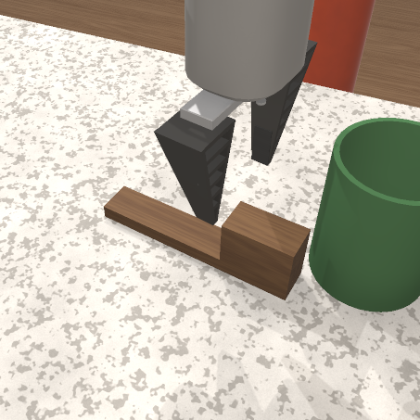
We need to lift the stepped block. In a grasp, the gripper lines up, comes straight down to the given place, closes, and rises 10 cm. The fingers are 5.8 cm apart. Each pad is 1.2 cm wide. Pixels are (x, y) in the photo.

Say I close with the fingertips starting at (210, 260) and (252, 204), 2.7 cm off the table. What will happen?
It's held firmly, and lifts cleanly.
